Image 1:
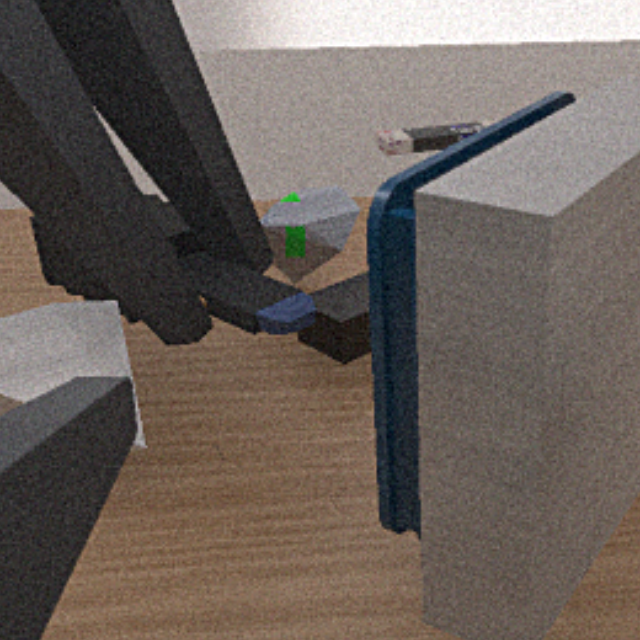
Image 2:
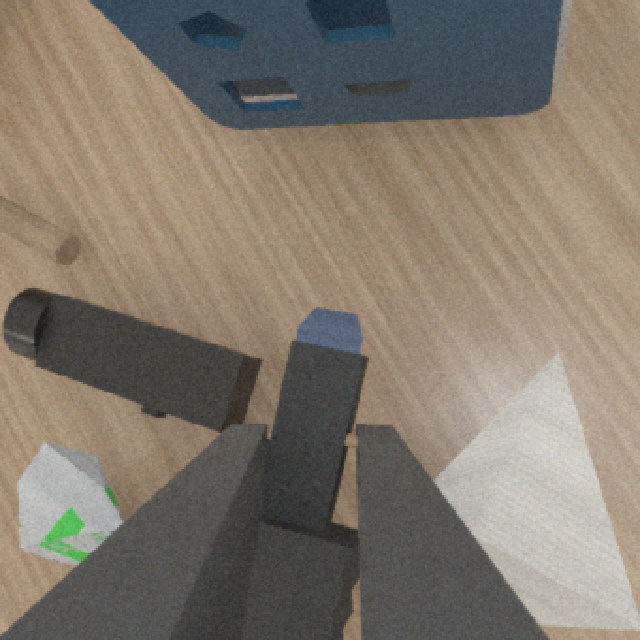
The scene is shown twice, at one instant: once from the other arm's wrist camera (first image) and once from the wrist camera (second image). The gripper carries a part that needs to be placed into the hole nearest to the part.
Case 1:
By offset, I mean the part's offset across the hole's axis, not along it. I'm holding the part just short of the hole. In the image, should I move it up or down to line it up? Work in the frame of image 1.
down
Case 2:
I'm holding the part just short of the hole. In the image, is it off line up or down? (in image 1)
up
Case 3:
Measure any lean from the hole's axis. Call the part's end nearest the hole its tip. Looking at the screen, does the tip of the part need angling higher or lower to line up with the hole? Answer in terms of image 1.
Higher
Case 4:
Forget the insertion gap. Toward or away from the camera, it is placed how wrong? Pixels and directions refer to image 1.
Too far away from the camera
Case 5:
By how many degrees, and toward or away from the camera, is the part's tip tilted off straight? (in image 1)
8 degrees, toward the camera.
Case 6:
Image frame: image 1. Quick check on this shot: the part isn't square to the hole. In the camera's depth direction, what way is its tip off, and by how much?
Toward the camera, 8°
